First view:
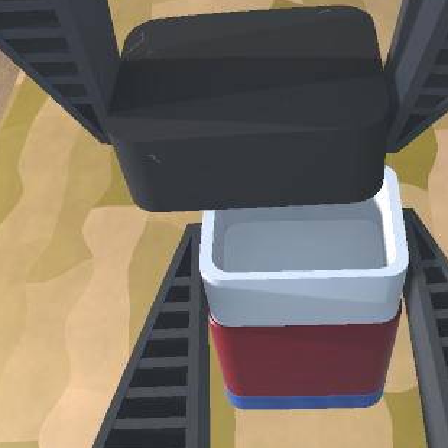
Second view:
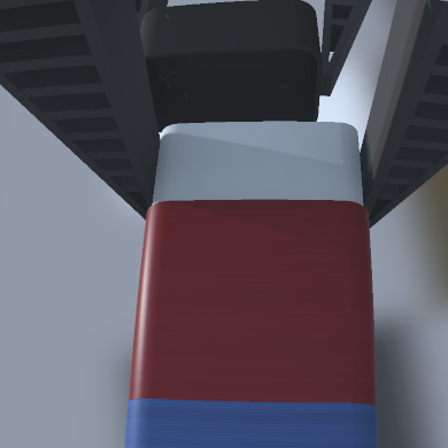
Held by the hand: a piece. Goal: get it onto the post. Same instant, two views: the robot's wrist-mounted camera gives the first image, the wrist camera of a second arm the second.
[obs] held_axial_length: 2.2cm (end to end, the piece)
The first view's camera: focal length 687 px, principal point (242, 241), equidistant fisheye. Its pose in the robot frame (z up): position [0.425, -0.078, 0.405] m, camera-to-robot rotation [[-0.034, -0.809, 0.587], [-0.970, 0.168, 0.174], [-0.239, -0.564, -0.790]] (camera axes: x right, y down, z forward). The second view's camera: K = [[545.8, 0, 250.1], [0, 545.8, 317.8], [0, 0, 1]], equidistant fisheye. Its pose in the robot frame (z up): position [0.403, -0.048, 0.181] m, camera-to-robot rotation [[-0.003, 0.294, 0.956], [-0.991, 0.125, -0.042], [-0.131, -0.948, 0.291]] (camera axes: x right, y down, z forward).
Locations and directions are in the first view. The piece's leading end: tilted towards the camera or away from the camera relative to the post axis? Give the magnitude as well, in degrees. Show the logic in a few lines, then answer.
Leading end at (256, 139)
20 mm back along its center line: (247, 73)
If it were straight, that would be at (250, 73)
The difference has a component of 0.4 px away from the camera
At about 3.07 px/mm, that's 0.4 / 3.07 = 0.1 mm
Its back end leans asin(0.1 / 20) = 0° that way
=> 0°
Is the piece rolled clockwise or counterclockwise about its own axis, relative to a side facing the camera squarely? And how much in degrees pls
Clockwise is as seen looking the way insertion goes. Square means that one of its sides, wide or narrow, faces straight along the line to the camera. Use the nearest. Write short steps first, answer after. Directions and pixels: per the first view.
Across its leading end, its midline runs from (138, 147) to (378, 134)
Square to the camera, that would run from (137, 157) to (376, 124)
So it's rolled about 7° clockwise
=> 7° clockwise
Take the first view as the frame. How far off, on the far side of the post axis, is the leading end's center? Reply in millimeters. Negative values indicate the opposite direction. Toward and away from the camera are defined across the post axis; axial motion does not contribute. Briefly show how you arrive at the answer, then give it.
The first view: leading end at (256, 139), post at (302, 218)
The second view: leading end at (230, 94), post at (261, 160)
Let g be the gap along the axis, d the offset away from the first view's camera, and s the offset to the right in the first view
s ≈ -10.1 mm
In the first view it looks 18.1 mm out along the axis: 0.61 g + 0.79 d + 0.04 s = 18.1
In the second view it looks 20.9 mm out along the axis: 0.83 g - 0.55 d + 0.01 s = 20.9
Solving: g = 27.0 mm, d = 2.6 mm
=> 2.6
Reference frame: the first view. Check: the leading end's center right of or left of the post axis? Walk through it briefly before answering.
Leading end at (256, 139), post at (302, 218)
Gap along the axis ≈ 27.0 mm
Pushed straight on, it lands at (263, 212)
Its miss has a component of 39.0 px left
Scale that way ≈ 3.88 px/mm
Offset = 39.0 / 3.88 = 10.1 mm
=> Left
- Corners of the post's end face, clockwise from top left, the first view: (206, 168), (395, 162), (410, 275), (197, 280)
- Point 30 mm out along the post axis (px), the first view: (300, 136)
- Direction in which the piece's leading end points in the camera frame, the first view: [0.11, 0.59, 0.80]
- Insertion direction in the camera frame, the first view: [0.08, 0.58, 0.81]
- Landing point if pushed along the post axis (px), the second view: (226, 165)
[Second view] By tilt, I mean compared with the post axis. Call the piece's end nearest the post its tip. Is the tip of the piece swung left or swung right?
It's swung right.
